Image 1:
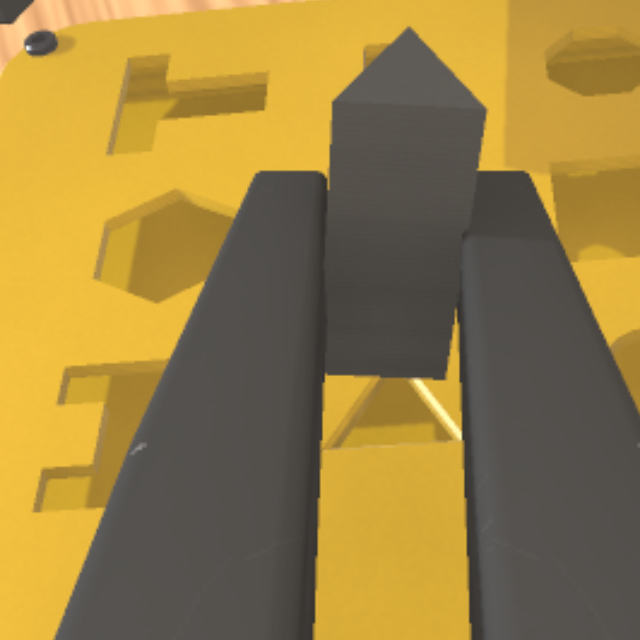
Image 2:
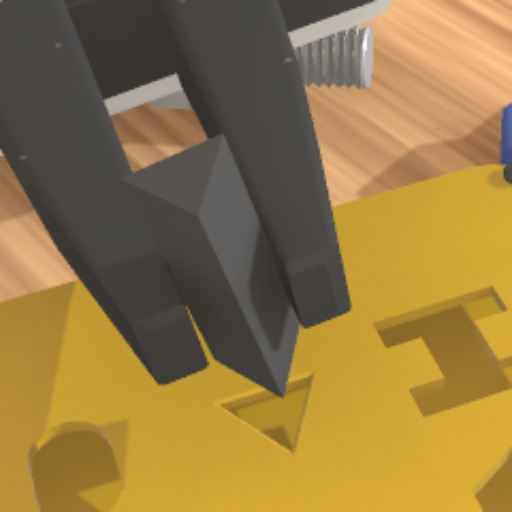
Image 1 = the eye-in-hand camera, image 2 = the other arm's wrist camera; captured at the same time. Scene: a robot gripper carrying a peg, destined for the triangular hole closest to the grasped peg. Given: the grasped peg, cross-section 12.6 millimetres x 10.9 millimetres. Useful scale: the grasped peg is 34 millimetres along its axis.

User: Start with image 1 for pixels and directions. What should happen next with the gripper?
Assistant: Tilt the peg's top 11 degrees left, pivoting on its bottom. Then push it straight in.
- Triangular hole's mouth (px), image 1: (394, 411)
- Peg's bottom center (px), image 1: (382, 348)
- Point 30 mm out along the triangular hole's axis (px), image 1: (355, 208)
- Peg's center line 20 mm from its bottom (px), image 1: (396, 204)
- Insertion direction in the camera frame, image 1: [0.12, 0.72, 0.69]
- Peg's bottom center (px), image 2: (266, 359)
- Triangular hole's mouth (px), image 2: (273, 408)
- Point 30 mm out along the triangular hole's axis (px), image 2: (249, 248)
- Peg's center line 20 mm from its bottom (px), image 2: (220, 260)
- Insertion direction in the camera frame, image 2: [0.05, 0.68, 0.73]
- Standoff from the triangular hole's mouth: 10.1 mm
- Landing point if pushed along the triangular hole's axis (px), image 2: (273, 408)
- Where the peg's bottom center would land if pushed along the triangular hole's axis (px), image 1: (394, 410)
